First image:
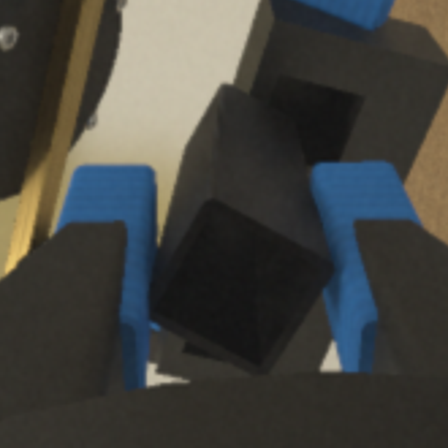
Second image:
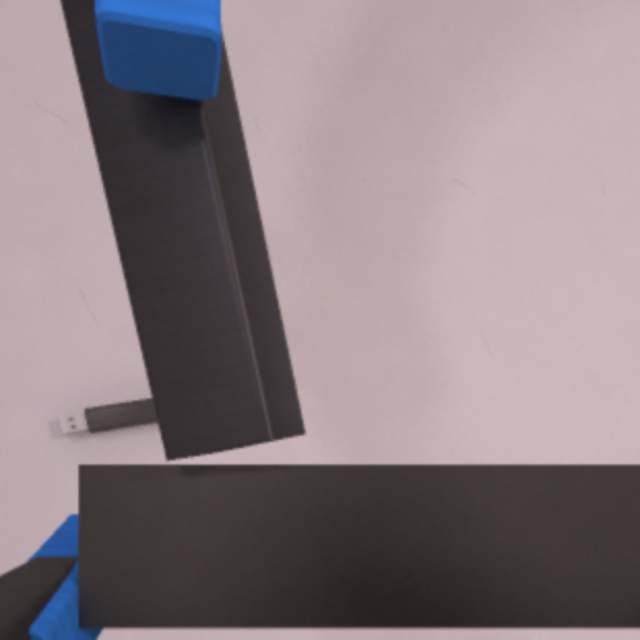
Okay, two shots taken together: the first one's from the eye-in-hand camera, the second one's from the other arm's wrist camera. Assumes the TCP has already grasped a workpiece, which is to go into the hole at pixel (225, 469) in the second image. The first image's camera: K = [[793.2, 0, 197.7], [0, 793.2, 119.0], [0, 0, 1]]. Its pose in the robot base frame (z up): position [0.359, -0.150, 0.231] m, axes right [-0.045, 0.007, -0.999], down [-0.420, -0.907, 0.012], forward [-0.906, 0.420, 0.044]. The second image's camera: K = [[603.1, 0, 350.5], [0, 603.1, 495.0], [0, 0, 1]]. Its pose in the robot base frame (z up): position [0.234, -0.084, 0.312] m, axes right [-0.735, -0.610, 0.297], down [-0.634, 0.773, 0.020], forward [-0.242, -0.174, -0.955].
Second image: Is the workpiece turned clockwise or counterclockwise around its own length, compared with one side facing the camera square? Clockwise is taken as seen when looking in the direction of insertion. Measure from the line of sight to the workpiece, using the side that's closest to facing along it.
Clockwise
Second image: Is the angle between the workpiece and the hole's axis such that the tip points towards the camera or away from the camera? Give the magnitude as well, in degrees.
Away, 3.7°
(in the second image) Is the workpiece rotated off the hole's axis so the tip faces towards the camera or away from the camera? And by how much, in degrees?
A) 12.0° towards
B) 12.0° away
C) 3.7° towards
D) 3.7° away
D
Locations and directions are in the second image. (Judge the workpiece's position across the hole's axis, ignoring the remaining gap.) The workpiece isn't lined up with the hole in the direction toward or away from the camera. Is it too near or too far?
Too near
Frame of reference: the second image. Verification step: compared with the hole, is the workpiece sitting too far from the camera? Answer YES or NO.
NO
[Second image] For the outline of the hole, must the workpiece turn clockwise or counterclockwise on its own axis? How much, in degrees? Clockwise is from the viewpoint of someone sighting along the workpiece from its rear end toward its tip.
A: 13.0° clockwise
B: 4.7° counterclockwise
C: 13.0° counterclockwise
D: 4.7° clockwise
C
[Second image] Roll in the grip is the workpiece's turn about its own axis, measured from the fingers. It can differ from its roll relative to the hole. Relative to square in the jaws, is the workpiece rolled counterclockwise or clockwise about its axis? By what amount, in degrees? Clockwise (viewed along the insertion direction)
Clockwise, 29.5°
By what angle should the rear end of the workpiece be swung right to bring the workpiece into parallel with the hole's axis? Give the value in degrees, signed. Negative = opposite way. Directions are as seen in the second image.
12.3
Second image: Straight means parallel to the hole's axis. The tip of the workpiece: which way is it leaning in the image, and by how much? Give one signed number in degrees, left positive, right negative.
-12.3°
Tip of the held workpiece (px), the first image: (239, 136)
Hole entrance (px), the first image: (308, 124)
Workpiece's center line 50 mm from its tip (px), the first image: (237, 244)
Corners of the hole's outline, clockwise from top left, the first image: (279, 73), (366, 96), (335, 172), (251, 152)
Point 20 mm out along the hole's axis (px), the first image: (322, 181)
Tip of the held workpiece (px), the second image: (240, 447)
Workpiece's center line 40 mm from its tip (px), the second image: (173, 142)
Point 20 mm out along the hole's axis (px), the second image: (225, 340)
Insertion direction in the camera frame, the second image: [0.00, 1.00, -0.01]
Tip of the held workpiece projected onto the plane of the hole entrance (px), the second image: (240, 464)
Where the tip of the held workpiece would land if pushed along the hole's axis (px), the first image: (238, 130)
